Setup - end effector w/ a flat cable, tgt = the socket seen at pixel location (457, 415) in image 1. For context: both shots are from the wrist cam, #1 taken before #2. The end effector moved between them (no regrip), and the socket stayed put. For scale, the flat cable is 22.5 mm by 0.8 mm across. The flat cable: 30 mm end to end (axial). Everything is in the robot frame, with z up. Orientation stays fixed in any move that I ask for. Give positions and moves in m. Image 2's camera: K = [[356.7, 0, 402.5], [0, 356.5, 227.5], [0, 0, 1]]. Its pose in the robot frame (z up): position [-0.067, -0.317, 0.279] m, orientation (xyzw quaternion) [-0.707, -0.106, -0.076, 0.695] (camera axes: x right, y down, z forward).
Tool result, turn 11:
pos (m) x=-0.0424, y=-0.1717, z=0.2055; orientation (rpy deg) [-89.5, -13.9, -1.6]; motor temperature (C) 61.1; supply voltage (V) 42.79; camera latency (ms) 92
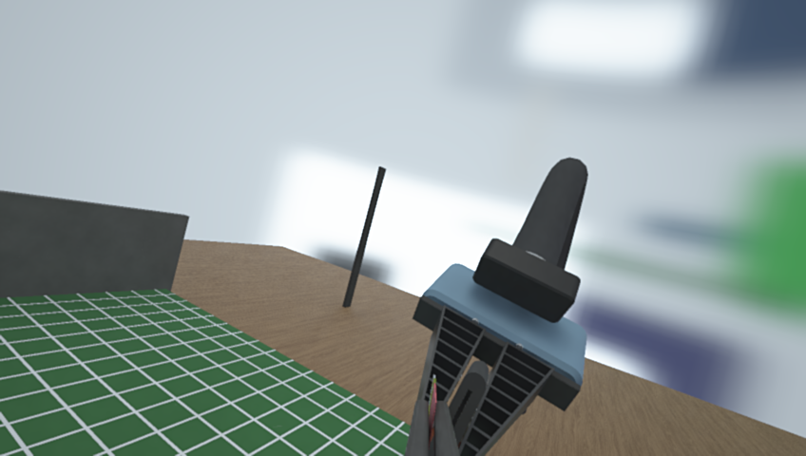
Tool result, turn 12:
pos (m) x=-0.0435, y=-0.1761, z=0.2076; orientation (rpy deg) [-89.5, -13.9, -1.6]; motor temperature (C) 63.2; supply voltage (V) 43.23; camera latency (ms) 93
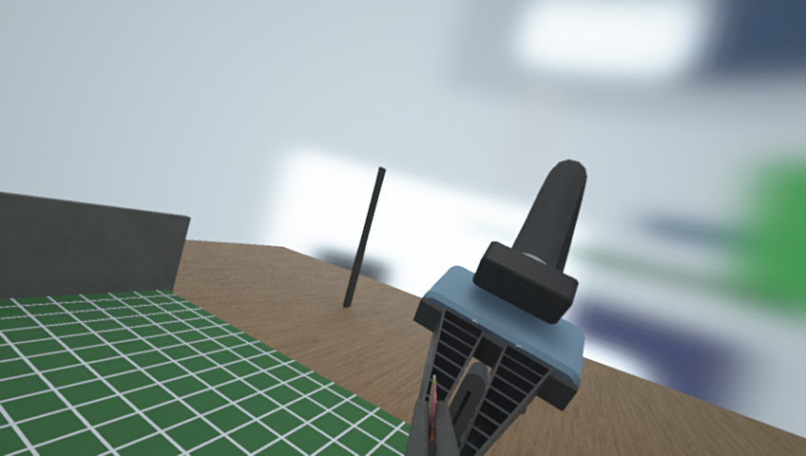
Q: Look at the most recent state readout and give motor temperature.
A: 63.2 C
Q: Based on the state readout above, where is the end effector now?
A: x=-0.0435, y=-0.1761, z=0.2076
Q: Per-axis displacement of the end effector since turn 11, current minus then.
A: x=-0.0011, y=-0.0044, z=0.0021
